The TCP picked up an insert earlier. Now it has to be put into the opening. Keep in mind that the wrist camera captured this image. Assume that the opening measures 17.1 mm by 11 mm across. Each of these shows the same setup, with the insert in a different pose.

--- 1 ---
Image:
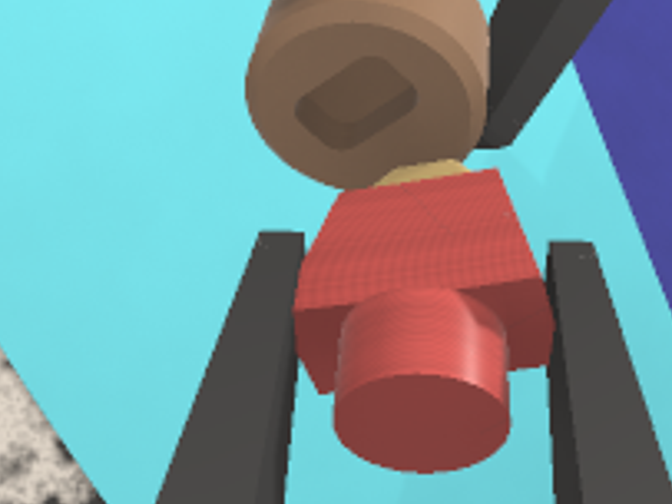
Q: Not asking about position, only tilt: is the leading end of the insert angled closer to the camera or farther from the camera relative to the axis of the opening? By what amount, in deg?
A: 0.1 deg closer
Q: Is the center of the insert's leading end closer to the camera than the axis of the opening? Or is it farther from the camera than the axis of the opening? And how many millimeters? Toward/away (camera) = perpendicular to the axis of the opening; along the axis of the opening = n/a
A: 10 mm farther
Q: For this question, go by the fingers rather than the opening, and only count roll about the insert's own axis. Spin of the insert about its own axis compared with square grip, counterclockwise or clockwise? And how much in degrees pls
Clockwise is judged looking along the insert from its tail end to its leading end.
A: 15.0 deg counterclockwise
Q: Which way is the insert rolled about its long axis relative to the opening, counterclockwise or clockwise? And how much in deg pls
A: 27.4 deg clockwise

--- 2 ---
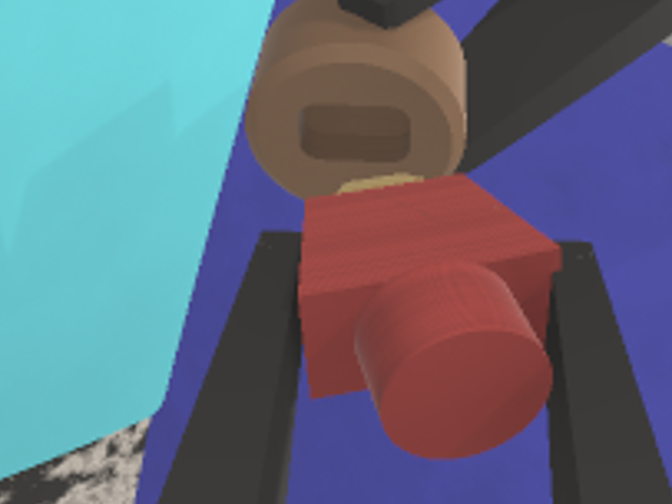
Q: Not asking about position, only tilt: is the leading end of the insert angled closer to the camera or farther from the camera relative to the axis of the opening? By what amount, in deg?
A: 10.6 deg farther
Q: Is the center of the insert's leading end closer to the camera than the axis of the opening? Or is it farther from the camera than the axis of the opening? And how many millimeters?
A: 1 mm farther
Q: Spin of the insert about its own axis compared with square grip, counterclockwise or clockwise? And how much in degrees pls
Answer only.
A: 3.0 deg counterclockwise
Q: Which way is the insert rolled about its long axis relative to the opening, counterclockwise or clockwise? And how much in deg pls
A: 1.0 deg counterclockwise

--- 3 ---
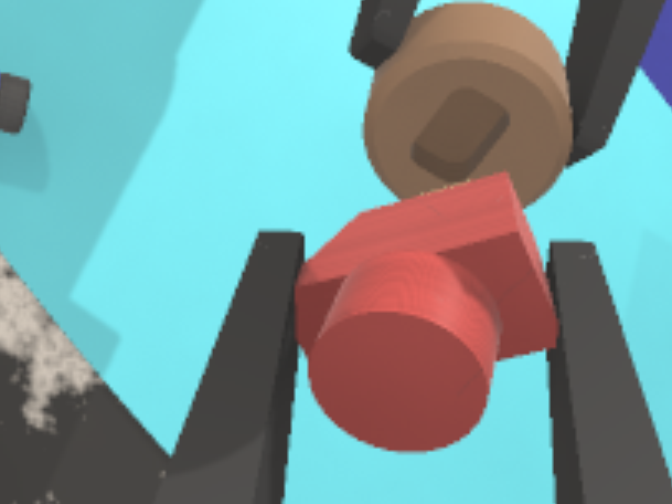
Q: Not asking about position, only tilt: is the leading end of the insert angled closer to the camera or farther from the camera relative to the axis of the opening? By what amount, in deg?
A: 4.2 deg farther
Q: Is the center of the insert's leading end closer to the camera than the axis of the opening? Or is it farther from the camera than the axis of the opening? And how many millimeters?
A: 0 mm
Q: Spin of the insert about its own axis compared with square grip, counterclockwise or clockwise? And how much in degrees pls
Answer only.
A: 23.9 deg counterclockwise
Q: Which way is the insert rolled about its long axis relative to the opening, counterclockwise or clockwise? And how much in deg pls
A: 34.5 deg clockwise

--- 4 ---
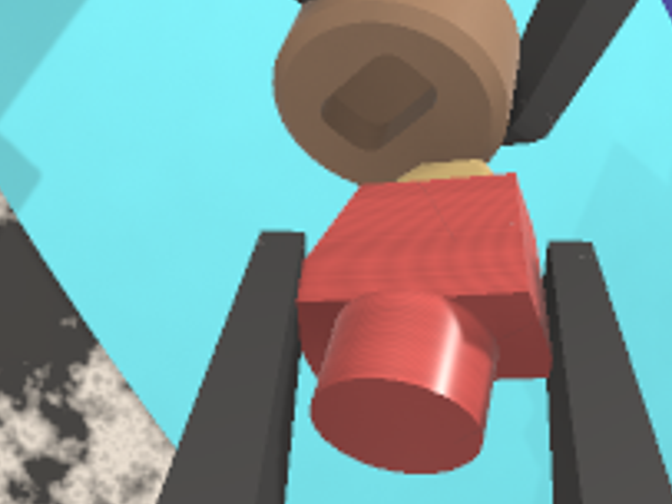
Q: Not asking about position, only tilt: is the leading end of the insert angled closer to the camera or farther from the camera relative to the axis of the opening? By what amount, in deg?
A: 3.0 deg closer
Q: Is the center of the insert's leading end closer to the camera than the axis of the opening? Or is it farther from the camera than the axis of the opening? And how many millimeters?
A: 7 mm farther
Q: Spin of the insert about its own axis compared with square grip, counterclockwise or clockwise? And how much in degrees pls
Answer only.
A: 17.4 deg counterclockwise
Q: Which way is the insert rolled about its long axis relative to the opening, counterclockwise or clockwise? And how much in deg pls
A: 33.4 deg clockwise

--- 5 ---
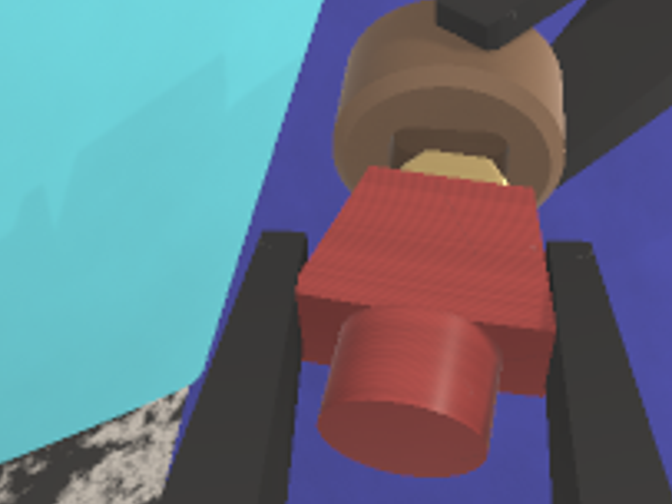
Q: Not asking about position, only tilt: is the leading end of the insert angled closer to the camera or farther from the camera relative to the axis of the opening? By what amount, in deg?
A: 6.6 deg closer
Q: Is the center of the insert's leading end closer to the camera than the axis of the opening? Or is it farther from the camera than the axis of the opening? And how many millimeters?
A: 1 mm closer
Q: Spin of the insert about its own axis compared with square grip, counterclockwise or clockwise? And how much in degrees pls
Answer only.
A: 0.7 deg counterclockwise
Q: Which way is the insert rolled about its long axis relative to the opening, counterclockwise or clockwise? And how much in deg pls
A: 0.0 deg

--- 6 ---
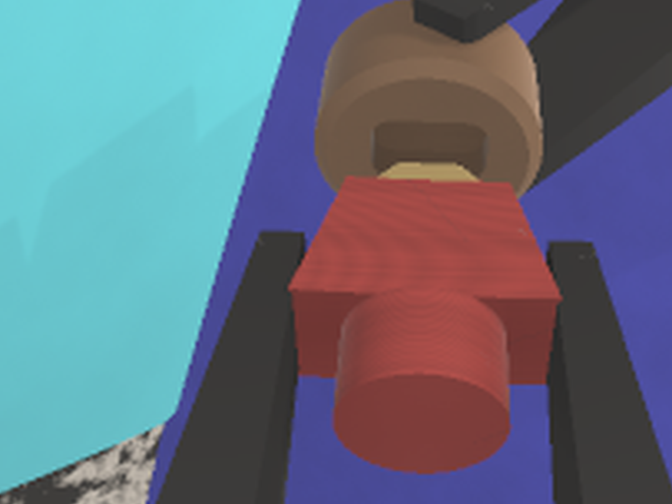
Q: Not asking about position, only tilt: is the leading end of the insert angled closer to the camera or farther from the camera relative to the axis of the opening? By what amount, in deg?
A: 0.0 deg
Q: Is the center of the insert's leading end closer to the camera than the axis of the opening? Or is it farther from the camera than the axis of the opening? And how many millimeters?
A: 0 mm
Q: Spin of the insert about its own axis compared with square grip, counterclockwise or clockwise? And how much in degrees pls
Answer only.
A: 0.0 deg
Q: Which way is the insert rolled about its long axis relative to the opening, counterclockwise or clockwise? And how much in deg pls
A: 0.0 deg
